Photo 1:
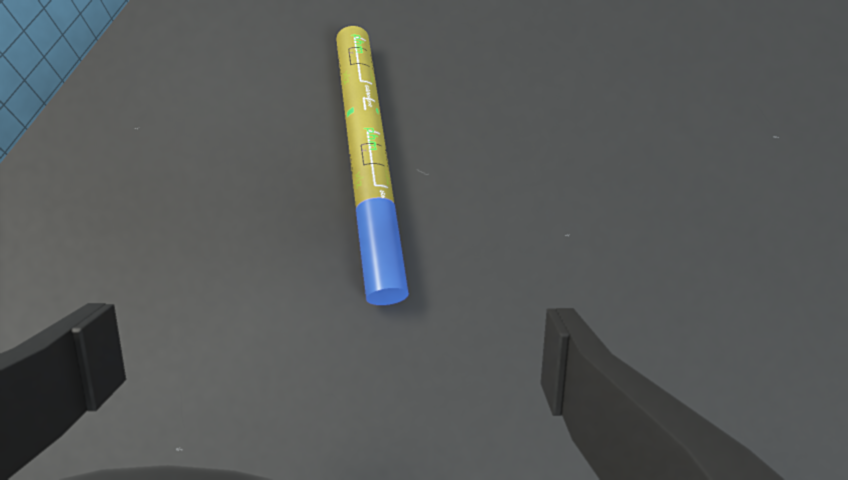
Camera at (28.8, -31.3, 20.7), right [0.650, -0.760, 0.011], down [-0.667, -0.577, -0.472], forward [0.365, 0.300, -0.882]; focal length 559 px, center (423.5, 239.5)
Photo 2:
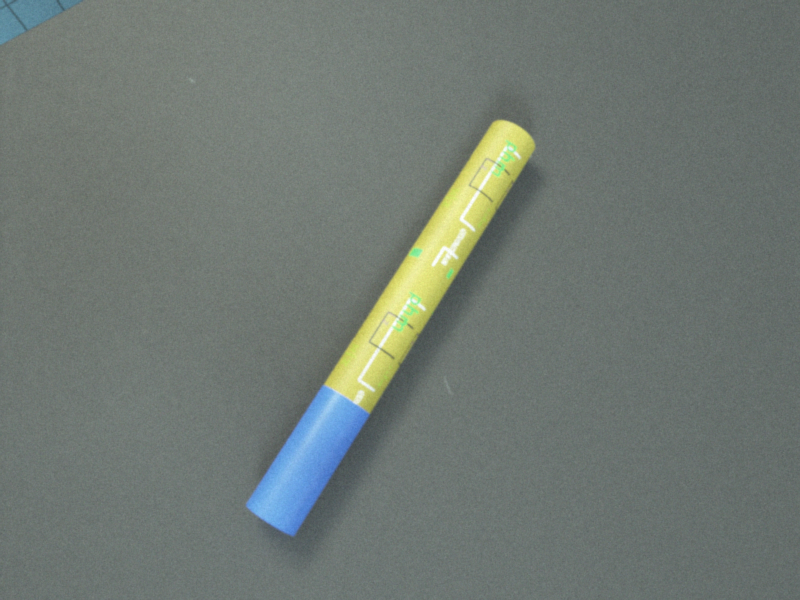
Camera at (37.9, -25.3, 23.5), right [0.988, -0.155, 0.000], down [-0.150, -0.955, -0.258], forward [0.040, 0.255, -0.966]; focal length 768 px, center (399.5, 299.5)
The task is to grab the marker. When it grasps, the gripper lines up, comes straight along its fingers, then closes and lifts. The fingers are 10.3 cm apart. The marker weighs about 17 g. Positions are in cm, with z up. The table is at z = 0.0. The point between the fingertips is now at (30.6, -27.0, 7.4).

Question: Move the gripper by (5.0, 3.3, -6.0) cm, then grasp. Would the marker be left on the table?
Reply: No.

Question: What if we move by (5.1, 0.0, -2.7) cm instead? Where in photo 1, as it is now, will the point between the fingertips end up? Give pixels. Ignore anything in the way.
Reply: (457, 252)

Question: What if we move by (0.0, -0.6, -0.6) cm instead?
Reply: (353, 367)

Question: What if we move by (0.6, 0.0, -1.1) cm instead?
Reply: (355, 339)

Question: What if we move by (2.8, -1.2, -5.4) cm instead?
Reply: (437, 354)
